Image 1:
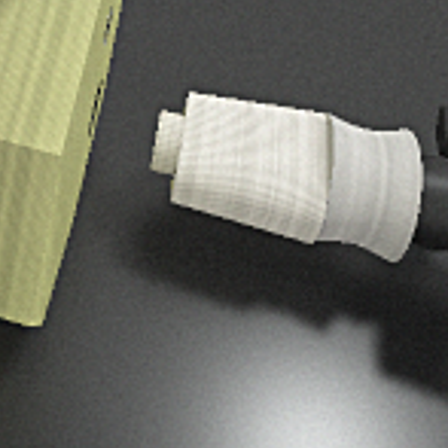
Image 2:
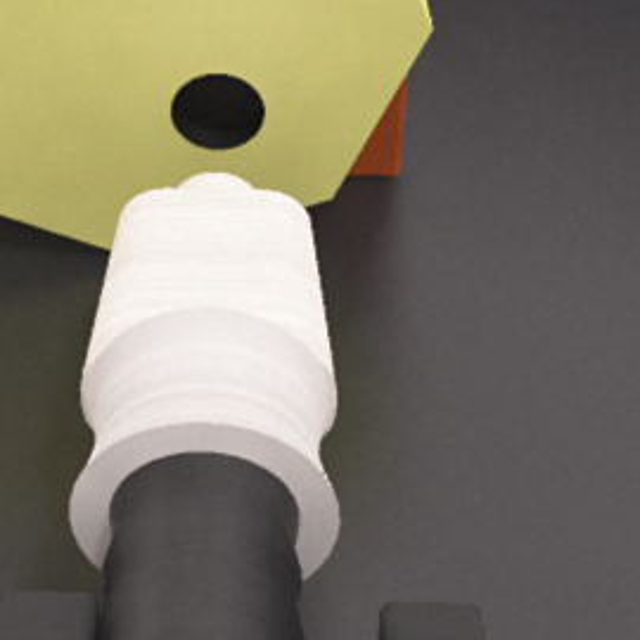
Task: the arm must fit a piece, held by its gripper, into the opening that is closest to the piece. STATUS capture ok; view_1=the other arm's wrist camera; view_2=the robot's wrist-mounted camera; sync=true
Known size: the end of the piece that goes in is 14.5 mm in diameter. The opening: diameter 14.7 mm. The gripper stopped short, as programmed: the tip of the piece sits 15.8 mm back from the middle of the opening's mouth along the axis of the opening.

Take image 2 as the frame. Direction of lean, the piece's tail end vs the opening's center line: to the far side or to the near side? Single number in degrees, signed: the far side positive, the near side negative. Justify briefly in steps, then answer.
Tip at [215, 210]
50 mm back along its center line: [205, 482]
If it were straight, that would be at [205, 496]
The difference has a component of 13.5 px to the near side
At about 5.78 px/mm, that's 13.5 / 5.78 = 2.3 mm
Its tail end leans asin(2.3 / 50) = 3° that way, so its tip points to the far side
So: -3
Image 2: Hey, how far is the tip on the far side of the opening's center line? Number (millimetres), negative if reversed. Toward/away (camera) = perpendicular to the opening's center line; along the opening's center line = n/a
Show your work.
Image 2: tip at [215, 210], opening at [217, 112]
Image 1: tip at [156, 140], opening at [95, 108]
Let g be the gap along the axis, d the offset away from image 2's camera, and s the offset to the right in image 2
s ≈ 0.2 mm
In image 2 it looks 14.4 mm out along the axis: 0.59 g + 0.81 d = 14.4
In image 1 it looks 16.1 mm out along the axis: 1.0 g + 0.04 d + 0.03 s = 16.1
Solving: g = 15.8 mm, d = 6.2 mm
So: 6.2
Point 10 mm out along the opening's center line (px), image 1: [135, 118]
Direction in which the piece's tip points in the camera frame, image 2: [0.04, -0.49, 0.87]
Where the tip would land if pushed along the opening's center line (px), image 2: [217, 145]
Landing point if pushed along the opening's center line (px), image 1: [92, 123]
